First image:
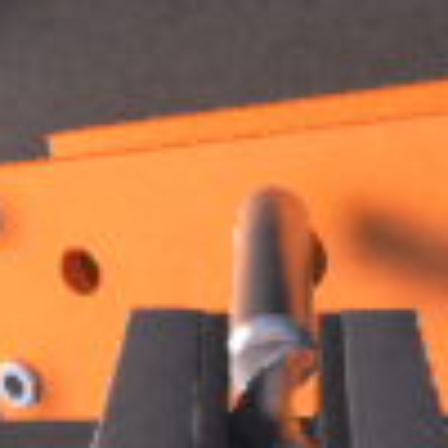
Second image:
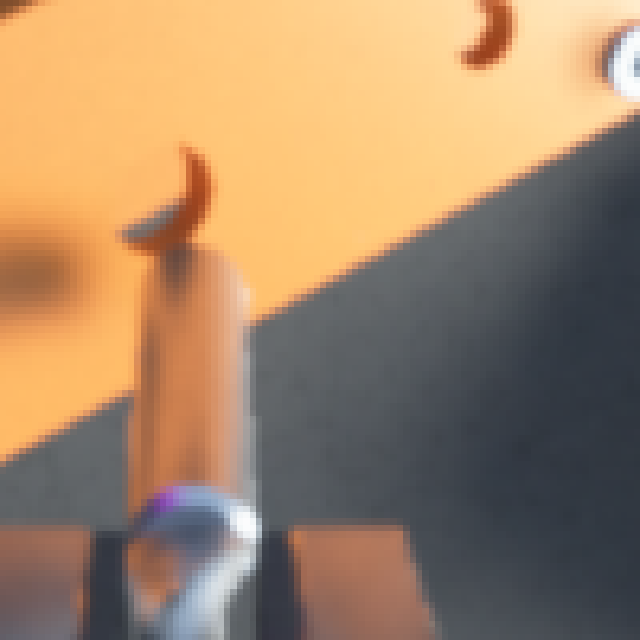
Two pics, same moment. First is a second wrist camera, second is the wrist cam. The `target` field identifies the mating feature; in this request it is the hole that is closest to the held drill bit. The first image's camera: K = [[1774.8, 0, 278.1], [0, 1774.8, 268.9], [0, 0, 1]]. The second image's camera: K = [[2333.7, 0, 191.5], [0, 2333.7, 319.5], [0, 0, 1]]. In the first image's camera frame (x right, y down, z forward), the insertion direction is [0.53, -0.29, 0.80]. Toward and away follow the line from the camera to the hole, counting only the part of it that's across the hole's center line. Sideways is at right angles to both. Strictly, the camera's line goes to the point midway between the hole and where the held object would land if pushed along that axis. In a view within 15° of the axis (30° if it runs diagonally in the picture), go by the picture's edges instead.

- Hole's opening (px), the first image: (292, 256)
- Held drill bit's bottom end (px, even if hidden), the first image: (273, 218)
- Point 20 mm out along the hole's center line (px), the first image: (196, 308)
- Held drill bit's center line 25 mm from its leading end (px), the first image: (273, 298)
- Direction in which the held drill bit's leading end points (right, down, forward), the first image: [0.00, -0.35, 0.94]
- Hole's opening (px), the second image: (163, 200)
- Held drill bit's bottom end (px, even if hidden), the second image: (191, 288)
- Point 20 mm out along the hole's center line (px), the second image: (306, 289)
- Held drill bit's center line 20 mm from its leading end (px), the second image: (191, 403)
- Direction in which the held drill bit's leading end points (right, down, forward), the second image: [0.00, -0.42, 0.91]
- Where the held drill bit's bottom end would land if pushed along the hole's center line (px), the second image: (162, 269)
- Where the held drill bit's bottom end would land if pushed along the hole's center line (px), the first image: (293, 208)
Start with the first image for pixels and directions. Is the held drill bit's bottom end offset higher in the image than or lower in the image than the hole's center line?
Higher
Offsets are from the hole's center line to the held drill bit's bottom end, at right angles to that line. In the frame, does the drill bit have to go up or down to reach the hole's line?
It has to go down in the frame.
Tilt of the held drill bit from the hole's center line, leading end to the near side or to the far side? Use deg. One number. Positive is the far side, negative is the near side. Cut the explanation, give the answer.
+27.4
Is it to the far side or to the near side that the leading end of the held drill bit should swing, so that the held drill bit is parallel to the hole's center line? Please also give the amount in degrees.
27.4 deg to the near side
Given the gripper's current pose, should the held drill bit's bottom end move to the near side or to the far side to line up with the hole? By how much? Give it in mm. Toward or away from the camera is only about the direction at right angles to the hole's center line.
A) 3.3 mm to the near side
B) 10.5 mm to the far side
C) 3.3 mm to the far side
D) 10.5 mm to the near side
C
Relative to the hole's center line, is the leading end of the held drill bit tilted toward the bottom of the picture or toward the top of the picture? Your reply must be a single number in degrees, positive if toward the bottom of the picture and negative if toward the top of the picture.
-17.3
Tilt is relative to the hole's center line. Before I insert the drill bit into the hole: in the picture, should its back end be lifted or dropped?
Lifted
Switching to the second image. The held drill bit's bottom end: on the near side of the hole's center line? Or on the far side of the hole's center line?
Far side
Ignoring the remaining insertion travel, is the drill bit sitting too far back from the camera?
Yes.
